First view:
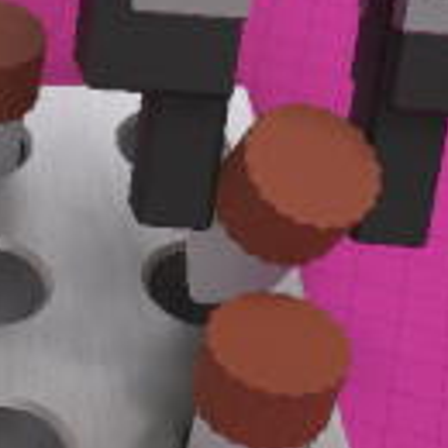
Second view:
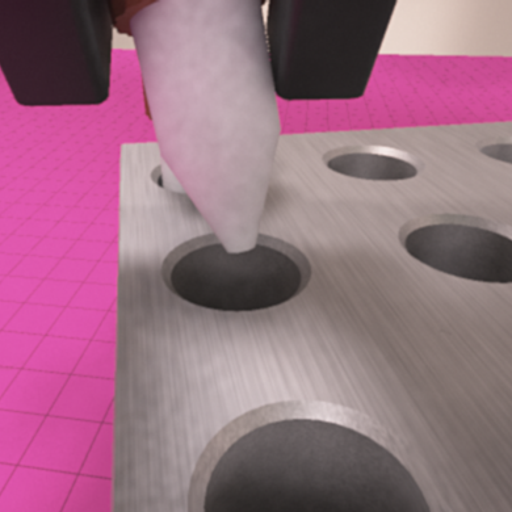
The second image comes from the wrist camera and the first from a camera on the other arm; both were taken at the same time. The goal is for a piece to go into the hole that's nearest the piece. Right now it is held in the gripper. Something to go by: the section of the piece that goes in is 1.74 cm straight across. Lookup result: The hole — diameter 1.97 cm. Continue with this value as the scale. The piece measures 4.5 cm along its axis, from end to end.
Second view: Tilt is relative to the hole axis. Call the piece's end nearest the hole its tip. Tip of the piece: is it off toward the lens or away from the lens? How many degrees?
Toward the lens, 17.5°
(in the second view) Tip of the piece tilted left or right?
Right
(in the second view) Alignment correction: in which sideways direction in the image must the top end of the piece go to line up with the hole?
Right
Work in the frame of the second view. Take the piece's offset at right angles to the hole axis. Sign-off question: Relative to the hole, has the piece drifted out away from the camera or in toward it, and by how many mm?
Out away from the camera, 3.6 mm
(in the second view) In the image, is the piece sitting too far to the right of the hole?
Yes
